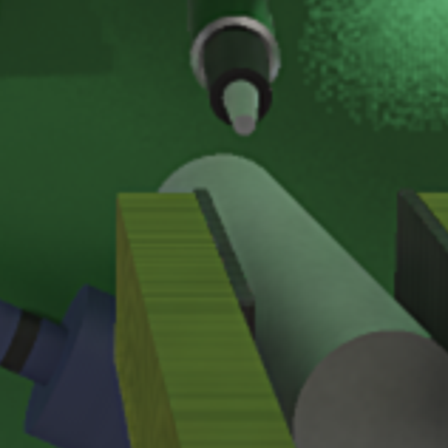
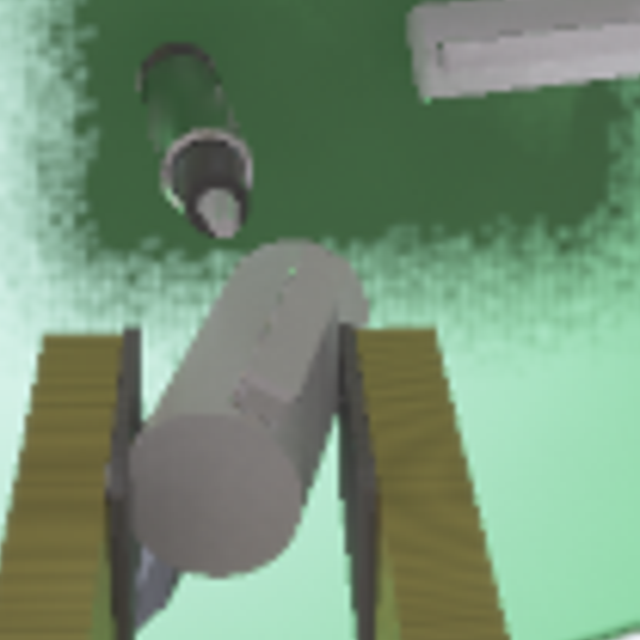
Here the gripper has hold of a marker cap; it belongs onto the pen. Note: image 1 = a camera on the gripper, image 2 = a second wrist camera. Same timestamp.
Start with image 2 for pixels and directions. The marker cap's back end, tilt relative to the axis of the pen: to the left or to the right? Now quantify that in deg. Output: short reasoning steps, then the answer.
Leading end at (295,308)
30 mm back along its center line: (215,485)
If it were straight, that would be at (359,469)
The difference has a component of 140.7 px to the left
At about 17.55 px/mm, that's 140.7 / 17.55 = 8.0 mm
Its back end leans asin(8.0 / 30) = 15° that way, so its leading end points to the right
Answer: Left, 15°
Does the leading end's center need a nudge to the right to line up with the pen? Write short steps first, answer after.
Leading end at (295,308), pen at (225,228)
Gap along the axis ≈ 21.5 mm
Pushed straight on, it lands at (263,227)
Its miss has a component of 37.0 px to the right
Scale that way ≈ 12.29 px/mm
Offset = 37.0 / 12.29 = 3.0 mm
Answer: No
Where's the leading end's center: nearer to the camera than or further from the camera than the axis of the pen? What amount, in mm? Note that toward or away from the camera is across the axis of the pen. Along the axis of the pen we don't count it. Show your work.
Image 2: leading end at (295,308), pen at (225,228)
Image 1: leading end at (214,221), pen at (244,124)
Let g be the gap along the axis, d the offset away from image 2's camera, and s the offset to the right in image 2
s ≈ 3.0 mm
In image 2 it looks 7.1 mm out along the axis: 0.29 g + 0.96 d - 0.03 s = 7.1
In image 1 it looks 6.8 mm out along the axis: 0.34 g - 0.93 d + 0.13 s = 6.8
Solving: g = 21.5 mm, d = 1.0 mm
Answer: Further, 1.0 mm
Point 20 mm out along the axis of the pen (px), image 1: (257,215)
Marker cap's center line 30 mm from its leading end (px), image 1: (369,402)
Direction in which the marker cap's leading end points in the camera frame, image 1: [-0.19, -0.22, 0.96]
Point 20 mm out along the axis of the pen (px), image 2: (249,303)
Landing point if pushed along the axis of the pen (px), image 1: (206,122)
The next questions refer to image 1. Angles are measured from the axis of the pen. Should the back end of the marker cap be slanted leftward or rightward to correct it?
It should be slanted leftward.
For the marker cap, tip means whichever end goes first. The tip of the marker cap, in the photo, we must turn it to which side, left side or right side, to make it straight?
right
